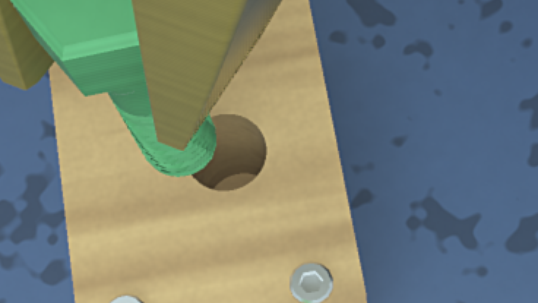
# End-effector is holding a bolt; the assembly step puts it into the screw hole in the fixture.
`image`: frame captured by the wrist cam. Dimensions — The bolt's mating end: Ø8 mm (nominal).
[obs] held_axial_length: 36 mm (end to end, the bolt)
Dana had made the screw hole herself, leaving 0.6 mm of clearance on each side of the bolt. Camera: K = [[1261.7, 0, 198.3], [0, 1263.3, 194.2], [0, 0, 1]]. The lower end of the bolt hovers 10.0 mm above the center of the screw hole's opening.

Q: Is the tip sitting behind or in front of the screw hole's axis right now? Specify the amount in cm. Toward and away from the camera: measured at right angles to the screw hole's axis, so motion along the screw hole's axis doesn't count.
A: in front, 0.13 cm

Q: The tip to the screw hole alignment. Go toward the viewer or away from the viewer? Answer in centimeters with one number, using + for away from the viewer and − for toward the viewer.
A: 0.13

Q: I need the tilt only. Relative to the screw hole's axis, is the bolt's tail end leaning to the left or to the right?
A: left

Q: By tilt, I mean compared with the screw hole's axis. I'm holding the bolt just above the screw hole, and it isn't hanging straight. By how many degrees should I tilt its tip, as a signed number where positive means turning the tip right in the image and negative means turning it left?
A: -2°

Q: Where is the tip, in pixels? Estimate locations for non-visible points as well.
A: [180, 142]

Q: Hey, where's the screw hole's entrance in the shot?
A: [225, 152]

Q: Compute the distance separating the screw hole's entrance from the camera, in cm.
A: 14.1 cm

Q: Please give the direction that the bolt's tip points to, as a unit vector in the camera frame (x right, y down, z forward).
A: [0.17, 0.32, 0.93]

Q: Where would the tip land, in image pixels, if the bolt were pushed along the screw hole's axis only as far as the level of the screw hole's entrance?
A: [193, 175]
